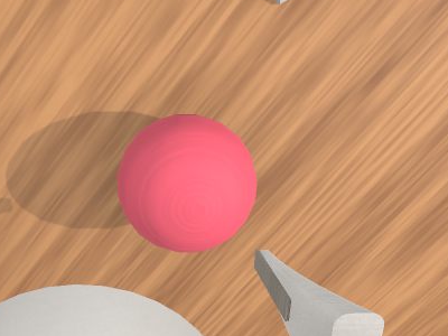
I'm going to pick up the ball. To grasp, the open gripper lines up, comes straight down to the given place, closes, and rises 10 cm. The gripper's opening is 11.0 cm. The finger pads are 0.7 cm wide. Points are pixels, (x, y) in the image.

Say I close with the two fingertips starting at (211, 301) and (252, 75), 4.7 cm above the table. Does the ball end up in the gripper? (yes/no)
no
